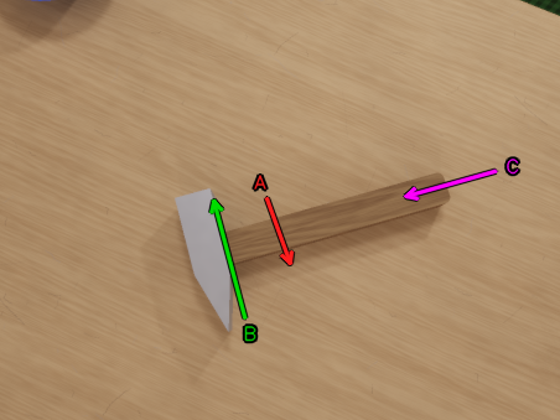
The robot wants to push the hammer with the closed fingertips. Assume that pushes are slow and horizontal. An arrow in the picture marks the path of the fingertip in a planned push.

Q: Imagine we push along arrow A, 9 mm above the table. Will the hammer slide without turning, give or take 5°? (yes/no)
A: no
